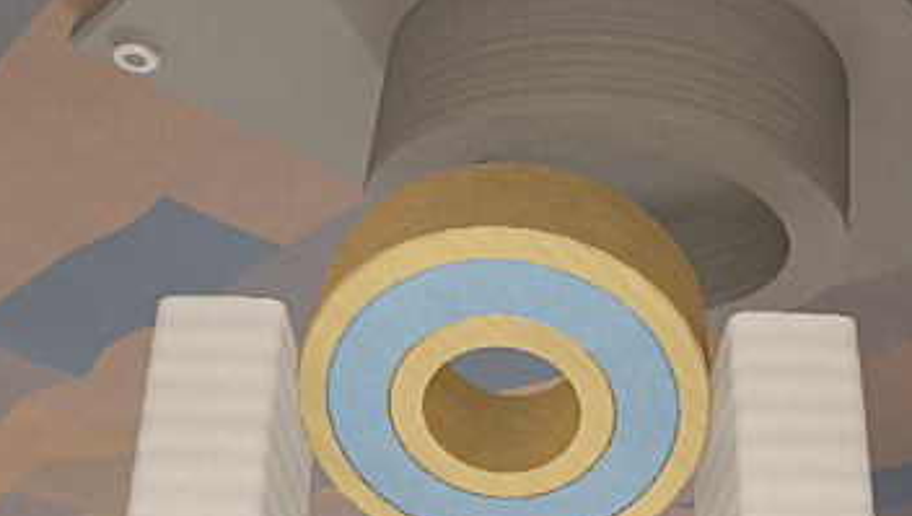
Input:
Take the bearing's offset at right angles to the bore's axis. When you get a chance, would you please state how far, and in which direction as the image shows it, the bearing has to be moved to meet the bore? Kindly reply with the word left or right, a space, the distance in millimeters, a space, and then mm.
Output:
right 6.9 mm
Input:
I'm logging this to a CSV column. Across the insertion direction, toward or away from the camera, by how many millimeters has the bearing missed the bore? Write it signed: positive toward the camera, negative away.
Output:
4.6
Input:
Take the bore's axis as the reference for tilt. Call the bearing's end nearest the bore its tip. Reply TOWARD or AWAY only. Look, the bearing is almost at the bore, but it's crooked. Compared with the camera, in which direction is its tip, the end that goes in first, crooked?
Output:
AWAY
